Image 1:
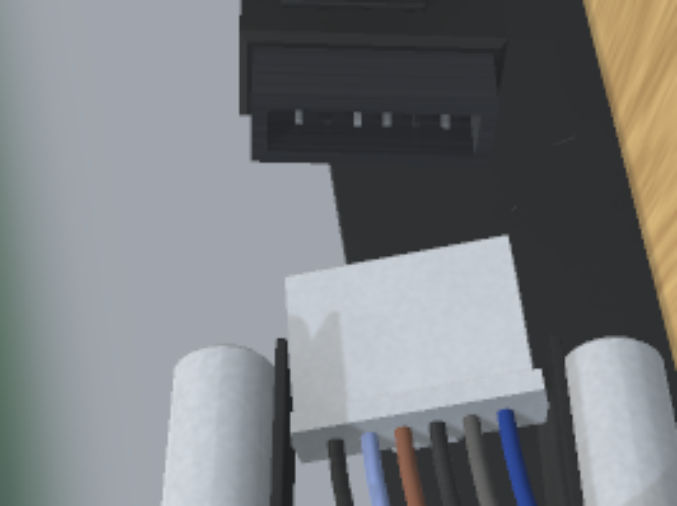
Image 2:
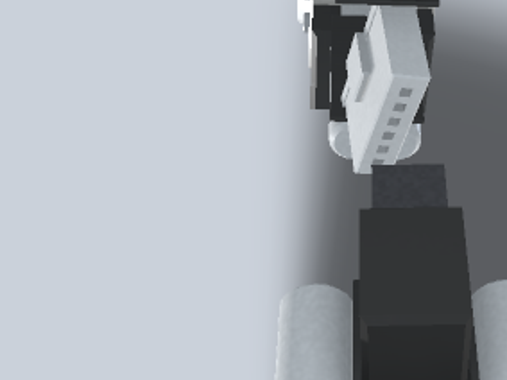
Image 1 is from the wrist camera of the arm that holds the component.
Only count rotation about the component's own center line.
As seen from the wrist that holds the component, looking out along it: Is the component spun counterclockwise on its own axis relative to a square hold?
yes
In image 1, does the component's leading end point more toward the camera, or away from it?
away
